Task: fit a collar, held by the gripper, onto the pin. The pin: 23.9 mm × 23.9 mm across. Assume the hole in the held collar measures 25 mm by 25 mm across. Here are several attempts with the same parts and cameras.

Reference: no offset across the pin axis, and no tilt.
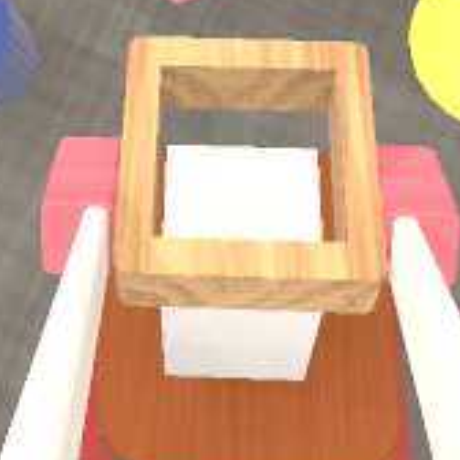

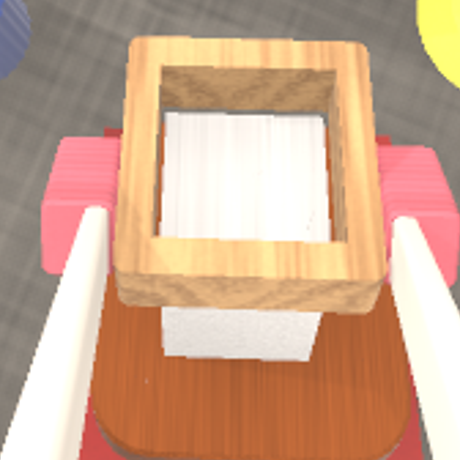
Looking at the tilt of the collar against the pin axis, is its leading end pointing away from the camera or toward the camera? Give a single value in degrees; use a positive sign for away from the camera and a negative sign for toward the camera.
0
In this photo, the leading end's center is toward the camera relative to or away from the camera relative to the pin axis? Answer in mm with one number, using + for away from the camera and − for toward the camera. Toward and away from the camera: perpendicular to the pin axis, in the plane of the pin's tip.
-0.3
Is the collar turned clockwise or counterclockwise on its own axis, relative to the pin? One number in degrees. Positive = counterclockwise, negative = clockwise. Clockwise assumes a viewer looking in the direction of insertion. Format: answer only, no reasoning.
0
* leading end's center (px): (245, 187)
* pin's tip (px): (244, 189)
